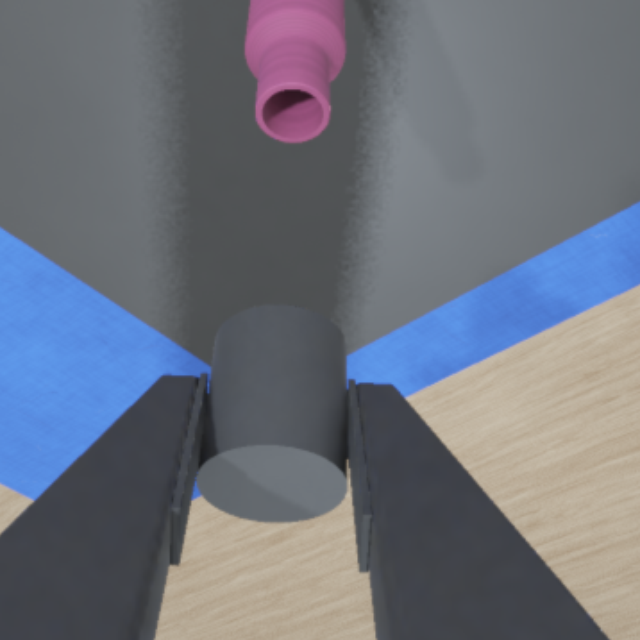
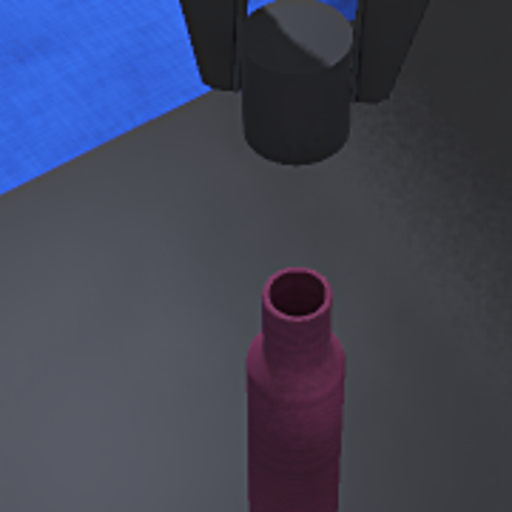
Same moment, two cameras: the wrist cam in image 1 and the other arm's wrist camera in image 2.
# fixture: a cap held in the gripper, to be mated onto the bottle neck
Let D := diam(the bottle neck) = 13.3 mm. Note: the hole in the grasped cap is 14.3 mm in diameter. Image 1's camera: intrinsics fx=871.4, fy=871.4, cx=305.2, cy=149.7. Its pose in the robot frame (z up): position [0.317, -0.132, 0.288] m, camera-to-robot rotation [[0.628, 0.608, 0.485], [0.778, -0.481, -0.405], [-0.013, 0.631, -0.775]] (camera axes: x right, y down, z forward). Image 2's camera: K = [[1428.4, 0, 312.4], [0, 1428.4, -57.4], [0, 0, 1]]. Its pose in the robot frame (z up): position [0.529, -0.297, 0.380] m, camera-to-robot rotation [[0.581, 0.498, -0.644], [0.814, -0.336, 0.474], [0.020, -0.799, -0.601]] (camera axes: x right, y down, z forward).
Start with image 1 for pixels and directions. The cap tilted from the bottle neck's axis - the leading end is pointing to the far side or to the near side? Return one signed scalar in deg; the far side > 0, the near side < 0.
-1

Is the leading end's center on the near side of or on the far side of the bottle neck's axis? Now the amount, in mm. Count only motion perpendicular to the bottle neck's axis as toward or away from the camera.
Far side, 4.0 mm

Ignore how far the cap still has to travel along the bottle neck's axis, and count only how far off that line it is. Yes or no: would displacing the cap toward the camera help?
Yes

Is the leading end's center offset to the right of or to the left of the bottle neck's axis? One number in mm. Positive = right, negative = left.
-0.3

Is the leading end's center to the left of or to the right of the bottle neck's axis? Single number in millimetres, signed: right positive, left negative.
-0.3
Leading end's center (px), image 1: [280, 345]
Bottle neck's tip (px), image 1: [292, 114]
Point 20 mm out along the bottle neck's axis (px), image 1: [289, 189]
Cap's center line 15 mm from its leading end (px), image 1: [274, 444]
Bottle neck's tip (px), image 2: [297, 293]
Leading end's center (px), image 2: [296, 127]
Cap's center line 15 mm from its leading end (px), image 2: [296, 60]
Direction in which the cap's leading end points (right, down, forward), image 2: [0.00, 0.79, 0.62]
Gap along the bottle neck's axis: 47.5 mm
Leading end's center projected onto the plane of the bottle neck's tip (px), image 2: [293, 310]
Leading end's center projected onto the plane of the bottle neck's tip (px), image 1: [290, 132]

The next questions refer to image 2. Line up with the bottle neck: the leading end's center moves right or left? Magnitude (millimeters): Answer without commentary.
Right, 0.7 mm
